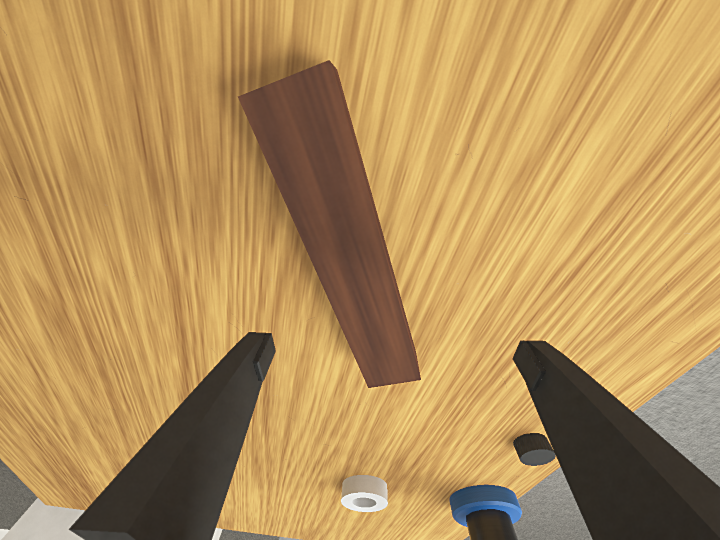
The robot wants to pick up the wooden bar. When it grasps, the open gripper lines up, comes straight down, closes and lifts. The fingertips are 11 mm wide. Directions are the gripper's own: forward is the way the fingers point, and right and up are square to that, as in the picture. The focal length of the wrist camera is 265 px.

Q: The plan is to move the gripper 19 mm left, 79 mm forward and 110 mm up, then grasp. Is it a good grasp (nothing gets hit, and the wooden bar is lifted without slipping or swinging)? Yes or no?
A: No
